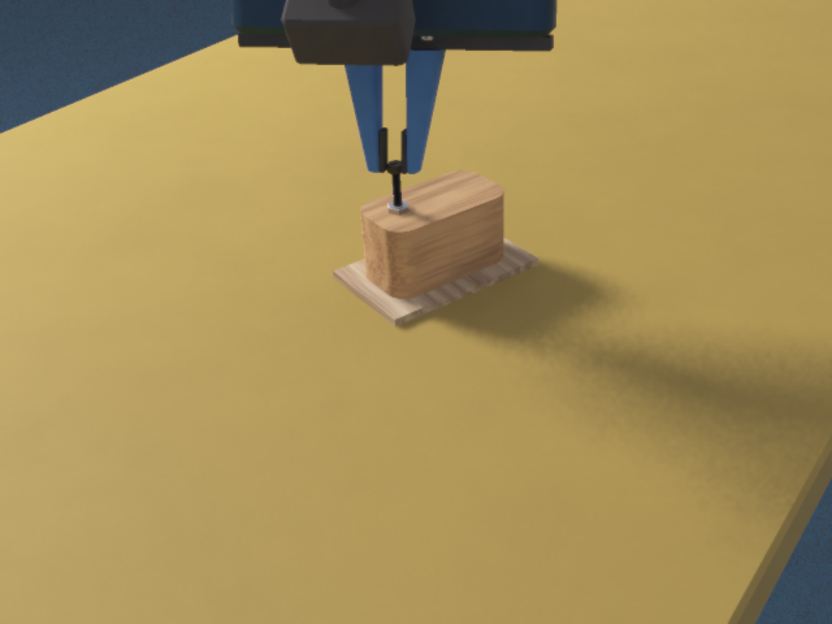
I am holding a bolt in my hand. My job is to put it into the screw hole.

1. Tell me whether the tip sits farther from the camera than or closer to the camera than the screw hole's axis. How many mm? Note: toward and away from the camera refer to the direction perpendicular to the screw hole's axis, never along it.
0 mm
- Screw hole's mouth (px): (398, 204)
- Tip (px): (397, 204)
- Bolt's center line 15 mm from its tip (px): (395, 173)
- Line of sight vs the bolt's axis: 63°
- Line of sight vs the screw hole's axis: 63°
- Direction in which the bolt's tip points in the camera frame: [0.05, 0.83, 0.55]
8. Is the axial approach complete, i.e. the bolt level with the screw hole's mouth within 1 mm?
Yes
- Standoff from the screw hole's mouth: 0 mm
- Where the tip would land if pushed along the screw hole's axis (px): (397, 204)
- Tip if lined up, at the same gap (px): (398, 204)
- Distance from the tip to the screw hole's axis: 0 mm
